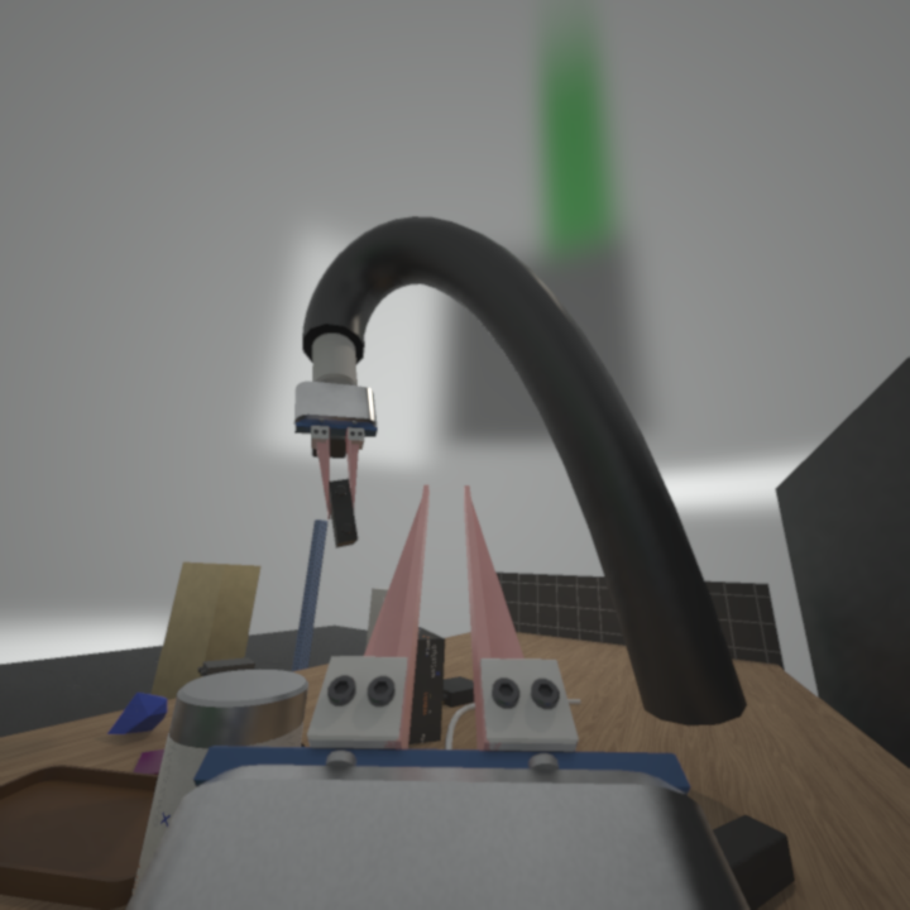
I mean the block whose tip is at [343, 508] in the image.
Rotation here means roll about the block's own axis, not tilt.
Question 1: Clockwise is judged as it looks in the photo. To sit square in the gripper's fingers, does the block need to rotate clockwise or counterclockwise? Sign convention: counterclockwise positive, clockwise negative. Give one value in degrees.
-8

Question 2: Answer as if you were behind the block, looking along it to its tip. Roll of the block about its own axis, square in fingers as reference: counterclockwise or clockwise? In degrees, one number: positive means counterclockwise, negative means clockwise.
-8

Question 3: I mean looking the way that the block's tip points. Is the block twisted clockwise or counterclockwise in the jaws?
clockwise
